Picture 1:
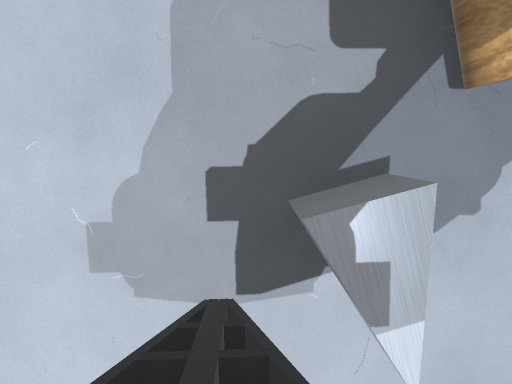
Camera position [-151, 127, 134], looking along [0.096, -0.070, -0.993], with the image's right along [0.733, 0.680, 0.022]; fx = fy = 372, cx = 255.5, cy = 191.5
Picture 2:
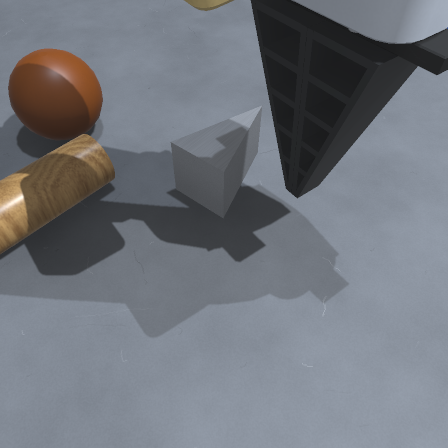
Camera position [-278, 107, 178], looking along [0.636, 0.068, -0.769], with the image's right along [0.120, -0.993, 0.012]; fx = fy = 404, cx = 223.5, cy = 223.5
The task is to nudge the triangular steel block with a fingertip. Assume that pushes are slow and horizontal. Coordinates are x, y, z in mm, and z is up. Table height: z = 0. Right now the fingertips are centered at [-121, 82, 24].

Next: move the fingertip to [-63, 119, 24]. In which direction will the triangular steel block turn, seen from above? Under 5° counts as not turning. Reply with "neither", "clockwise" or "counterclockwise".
counterclockwise

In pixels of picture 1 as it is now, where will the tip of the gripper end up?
[434, 357]

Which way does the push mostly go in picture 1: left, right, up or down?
right

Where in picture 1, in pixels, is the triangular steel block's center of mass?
[365, 252]

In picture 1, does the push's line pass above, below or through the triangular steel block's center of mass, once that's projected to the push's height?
Below it
